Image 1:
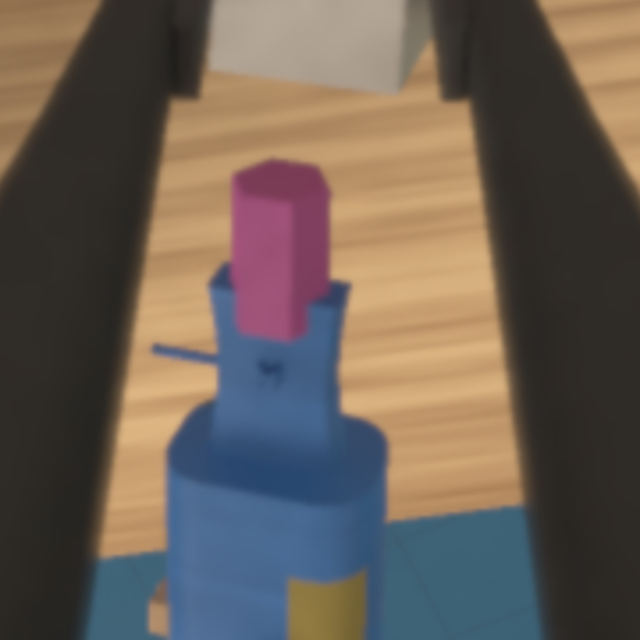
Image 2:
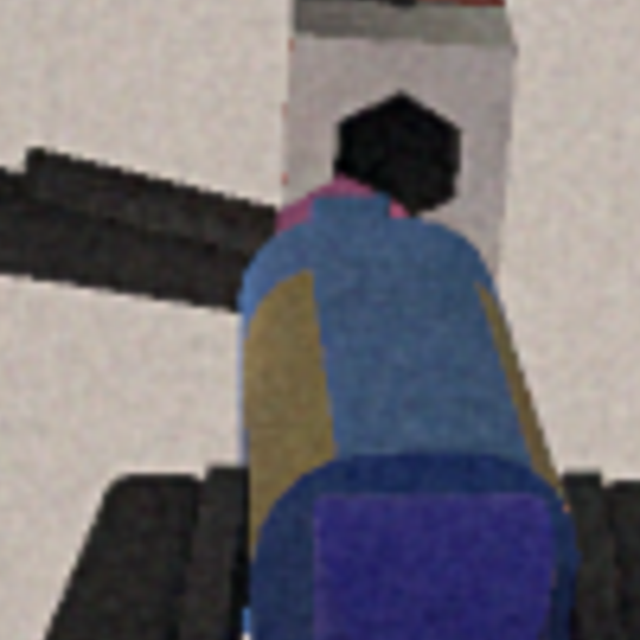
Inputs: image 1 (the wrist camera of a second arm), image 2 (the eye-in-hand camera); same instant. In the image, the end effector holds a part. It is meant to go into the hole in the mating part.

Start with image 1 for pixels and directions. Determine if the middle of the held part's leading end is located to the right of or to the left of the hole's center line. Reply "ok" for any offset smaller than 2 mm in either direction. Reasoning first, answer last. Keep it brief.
Tip at (280, 179), hole at (324, 53)
Gap along the axis ≈ 10.9 mm
Pushed straight in, it lands at (286, 63)
Its miss has a component of 37.8 px to the left
Scale that way ≈ 11.44 px/mm
Offset = 37.8 / 11.44 = 3.3 mm
Final answer: left

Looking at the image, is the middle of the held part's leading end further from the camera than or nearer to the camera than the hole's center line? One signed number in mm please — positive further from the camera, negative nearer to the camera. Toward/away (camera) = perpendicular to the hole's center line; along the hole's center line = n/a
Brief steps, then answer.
Image 1: tip at (280, 179), hole at (324, 53)
Image 2: tip at (341, 243), hole at (397, 160)
Let g be the gap along the axis, d the offset away from image 1's camera, and s the offset to the right in image 1
s ≈ -3.3 mm
In image 1 it looks 11.3 mm out along the axis: 0.94 g - 0.35 d = 11.3
In image 2 it looks -4.1 mm across the axis (right is positive): 0.92 d + 0.38 s = -4.1
Solving: g = 10.9 mm, d = -3.1 mm
Final answer: -3.1

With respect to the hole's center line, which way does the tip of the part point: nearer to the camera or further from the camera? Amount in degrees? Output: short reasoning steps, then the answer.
Tip at (280, 179)
30 mm back along its center line: (277, 468)
If it were straight, that would be at (266, 475)
The difference has a component of 6.7 px further from the camera
At about 6.51 px/mm, that's 6.7 / 6.51 = 1.0 mm
Its rear end leans asin(1.0 / 30) = 2° that way, so its tip points nearer to the camera
Final answer: 2 degrees nearer

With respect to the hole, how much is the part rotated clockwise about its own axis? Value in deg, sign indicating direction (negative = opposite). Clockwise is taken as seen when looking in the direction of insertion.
-3
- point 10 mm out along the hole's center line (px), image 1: (319, 157)
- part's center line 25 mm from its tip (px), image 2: (364, 376)
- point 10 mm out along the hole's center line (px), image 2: (401, 205)
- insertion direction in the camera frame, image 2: [-0.09, -0.36, 0.93]
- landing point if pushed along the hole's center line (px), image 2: (339, 192)

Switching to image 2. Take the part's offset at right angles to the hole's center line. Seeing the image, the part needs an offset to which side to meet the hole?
The right

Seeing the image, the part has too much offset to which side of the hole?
The left

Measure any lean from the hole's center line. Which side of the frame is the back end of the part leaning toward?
Right

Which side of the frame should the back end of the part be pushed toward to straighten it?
Left

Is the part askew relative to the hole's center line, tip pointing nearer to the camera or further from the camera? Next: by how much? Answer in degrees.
1 degree further

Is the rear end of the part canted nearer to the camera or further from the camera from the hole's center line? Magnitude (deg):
1 degree nearer
